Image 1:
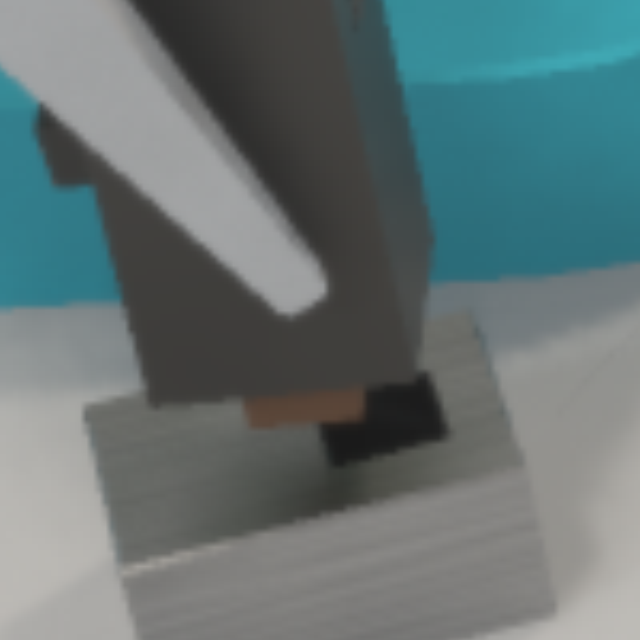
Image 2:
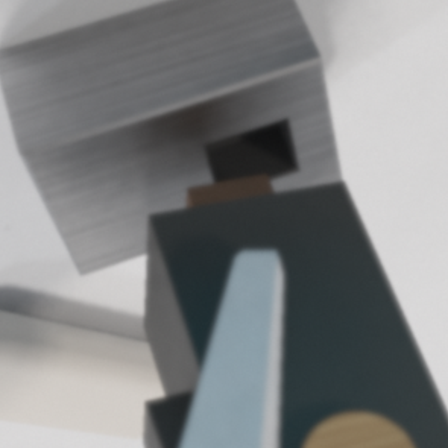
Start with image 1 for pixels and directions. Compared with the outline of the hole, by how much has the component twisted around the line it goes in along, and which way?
Clockwise, 14°.
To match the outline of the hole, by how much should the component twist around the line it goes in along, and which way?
Anticlockwise, 14°.
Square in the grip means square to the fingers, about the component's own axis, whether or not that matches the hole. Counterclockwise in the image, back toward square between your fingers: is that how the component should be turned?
Yes
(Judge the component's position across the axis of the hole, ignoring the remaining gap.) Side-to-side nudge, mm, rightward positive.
5.1 mm
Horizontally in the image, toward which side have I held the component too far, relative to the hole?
The left.
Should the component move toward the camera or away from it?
away
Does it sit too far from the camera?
No.
